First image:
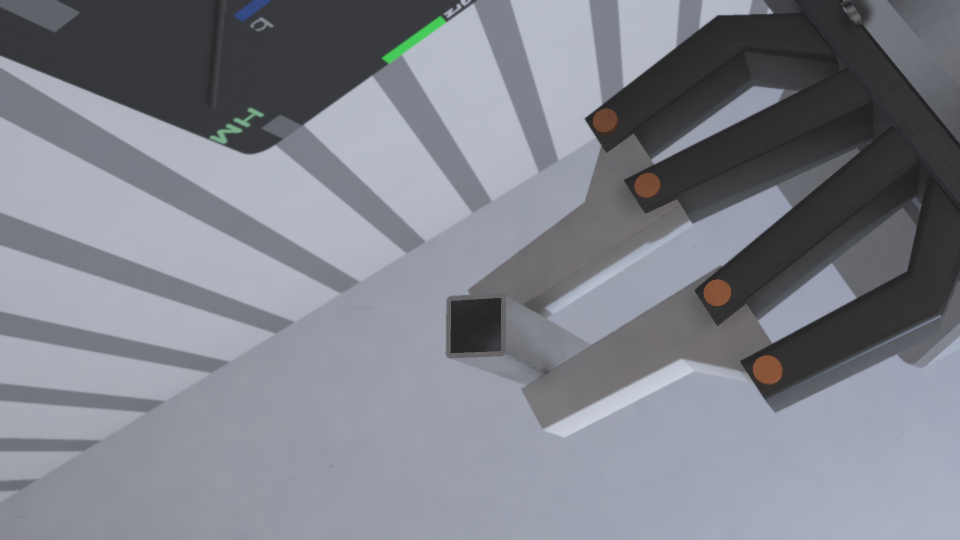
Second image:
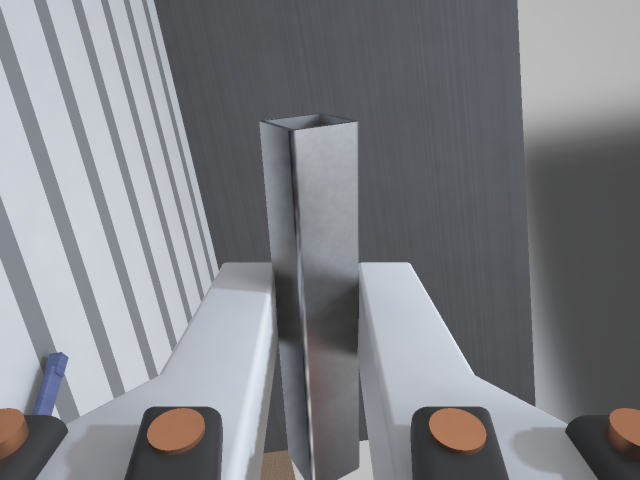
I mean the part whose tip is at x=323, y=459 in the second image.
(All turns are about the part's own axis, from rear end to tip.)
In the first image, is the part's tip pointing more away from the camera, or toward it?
Toward

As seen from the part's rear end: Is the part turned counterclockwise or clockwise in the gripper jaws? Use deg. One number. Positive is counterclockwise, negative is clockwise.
29

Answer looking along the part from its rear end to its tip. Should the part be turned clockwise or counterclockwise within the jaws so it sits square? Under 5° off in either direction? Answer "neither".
Clockwise

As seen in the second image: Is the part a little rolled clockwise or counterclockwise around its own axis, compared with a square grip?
Counterclockwise
